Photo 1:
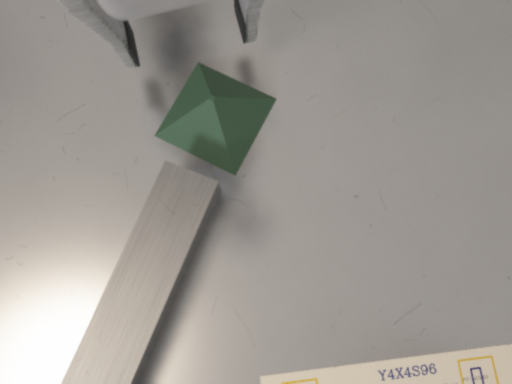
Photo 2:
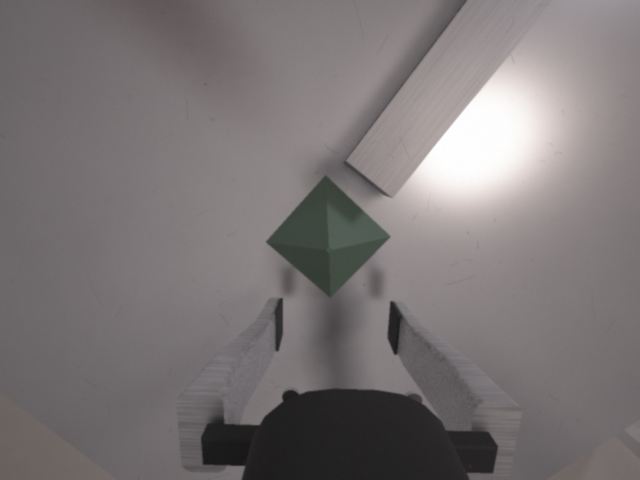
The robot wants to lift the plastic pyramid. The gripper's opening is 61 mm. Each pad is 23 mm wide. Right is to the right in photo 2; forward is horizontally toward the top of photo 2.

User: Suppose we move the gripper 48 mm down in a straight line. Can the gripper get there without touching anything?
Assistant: No.
